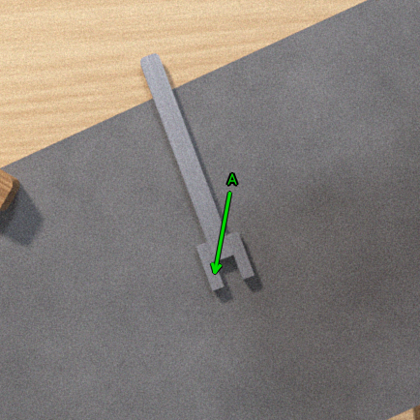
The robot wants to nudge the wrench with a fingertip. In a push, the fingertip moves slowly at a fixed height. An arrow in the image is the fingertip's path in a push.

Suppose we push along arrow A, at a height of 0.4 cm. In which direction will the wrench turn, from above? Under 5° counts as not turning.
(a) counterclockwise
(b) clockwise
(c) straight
b
